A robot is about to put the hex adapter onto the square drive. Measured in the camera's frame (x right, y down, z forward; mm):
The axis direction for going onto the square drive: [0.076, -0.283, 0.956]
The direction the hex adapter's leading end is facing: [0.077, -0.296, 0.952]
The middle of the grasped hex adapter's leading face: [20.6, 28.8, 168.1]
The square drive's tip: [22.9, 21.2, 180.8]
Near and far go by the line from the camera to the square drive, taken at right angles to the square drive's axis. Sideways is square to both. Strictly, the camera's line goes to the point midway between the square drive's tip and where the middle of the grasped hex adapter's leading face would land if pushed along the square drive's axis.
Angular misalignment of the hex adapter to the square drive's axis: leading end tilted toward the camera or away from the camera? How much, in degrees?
1° toward

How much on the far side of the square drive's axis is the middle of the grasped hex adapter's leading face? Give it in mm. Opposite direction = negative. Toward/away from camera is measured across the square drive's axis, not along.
3.5

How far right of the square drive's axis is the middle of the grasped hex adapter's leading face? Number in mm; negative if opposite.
-1.7
